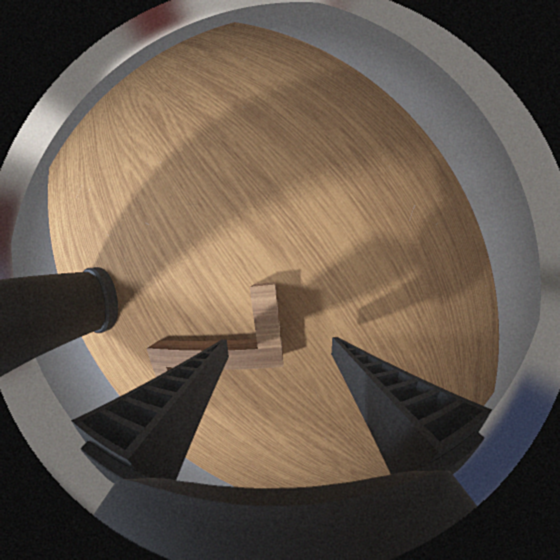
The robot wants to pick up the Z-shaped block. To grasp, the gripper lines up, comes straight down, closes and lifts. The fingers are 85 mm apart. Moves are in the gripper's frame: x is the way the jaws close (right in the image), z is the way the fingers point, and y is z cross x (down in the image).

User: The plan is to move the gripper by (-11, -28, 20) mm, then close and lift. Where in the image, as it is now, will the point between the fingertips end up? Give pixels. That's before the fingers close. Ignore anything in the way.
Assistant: (266, 309)

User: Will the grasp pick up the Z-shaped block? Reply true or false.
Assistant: true

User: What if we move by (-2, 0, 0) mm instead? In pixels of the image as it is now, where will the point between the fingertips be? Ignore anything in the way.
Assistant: (277, 349)

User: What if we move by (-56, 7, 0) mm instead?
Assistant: (213, 354)

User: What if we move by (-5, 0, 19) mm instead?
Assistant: (273, 340)

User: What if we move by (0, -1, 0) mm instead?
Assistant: (279, 348)
